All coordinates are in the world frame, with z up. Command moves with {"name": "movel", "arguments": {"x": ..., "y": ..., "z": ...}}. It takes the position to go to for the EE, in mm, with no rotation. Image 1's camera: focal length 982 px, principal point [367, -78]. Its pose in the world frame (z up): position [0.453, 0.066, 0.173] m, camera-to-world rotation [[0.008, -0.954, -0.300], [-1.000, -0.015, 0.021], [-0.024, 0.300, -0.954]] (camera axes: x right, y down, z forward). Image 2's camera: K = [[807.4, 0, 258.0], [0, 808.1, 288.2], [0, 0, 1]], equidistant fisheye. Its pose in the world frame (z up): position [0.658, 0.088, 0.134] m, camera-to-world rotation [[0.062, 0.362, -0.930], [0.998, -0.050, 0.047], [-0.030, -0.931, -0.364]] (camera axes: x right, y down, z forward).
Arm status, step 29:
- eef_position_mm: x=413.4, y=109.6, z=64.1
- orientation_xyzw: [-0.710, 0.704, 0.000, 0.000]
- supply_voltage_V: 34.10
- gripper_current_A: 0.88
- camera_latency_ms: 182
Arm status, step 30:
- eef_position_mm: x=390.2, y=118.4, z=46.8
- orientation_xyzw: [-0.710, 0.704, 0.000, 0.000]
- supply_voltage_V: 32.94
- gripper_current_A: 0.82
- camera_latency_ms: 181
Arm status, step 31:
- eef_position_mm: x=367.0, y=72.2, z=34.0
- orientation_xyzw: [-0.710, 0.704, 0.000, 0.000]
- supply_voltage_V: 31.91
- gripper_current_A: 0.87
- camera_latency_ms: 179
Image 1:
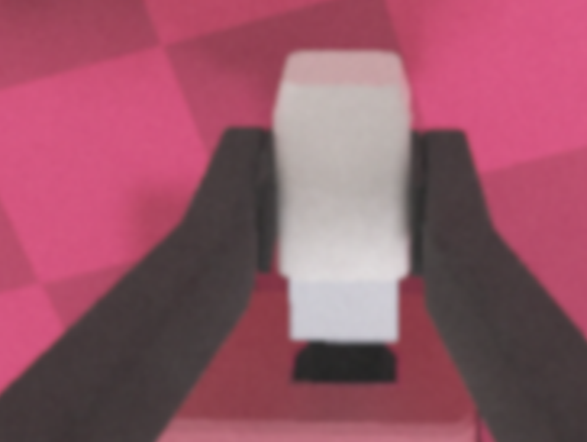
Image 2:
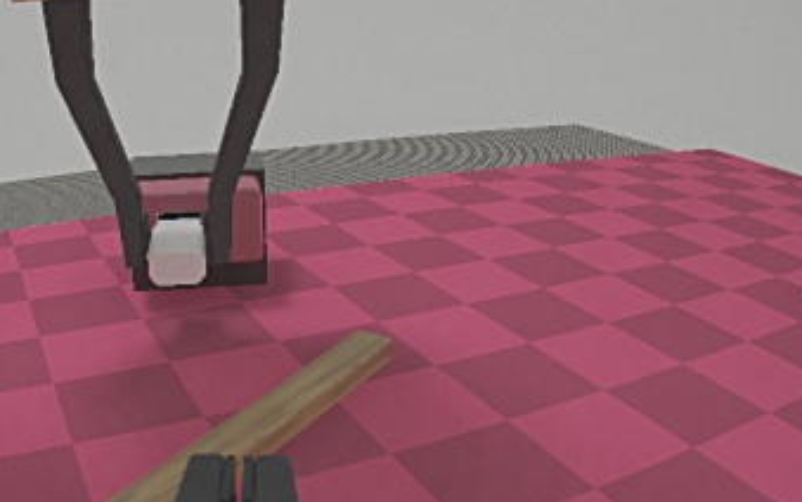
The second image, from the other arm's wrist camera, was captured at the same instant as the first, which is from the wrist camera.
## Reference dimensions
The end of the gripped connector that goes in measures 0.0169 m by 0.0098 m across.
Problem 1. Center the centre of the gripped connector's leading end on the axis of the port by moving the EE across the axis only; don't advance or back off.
{"name": "movel", "arguments": {"x": 367.0, "y": 72.2, "z": 34.1}}
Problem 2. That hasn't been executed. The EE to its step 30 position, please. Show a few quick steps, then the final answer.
Now at x=367.0, y=72.2, z=34.0
Move by x=23.2, y=46.2, z=12.8
x: 367.0 + 23.2 = 390.2
y: 72.2 + 46.2 = 118.4
z: 34.0 + 12.8 = 46.8
So: {"name": "movel", "arguments": {"x": 390.2, "y": 118.4, "z": 46.8}}
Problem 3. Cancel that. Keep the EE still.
{"name": "movel", "arguments": {"x": 367.0, "y": 72.2, "z": 34.0}}
